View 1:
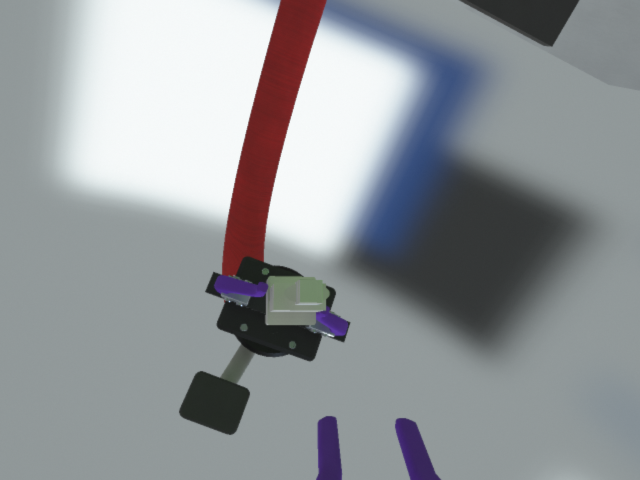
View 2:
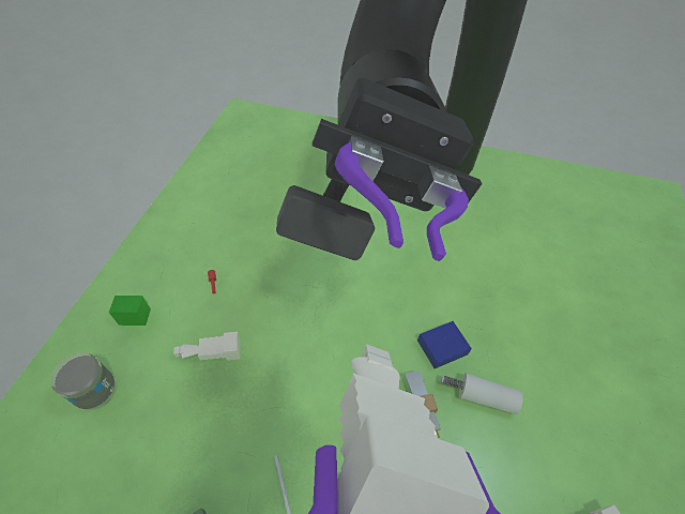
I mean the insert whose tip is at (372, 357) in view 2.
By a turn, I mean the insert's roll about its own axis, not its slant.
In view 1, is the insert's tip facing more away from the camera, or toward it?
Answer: Toward
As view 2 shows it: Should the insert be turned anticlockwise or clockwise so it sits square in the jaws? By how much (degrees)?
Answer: 19 degrees anticlockwise
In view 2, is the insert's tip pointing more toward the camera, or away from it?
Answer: Away
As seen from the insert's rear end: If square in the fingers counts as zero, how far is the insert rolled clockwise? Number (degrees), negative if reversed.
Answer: 19
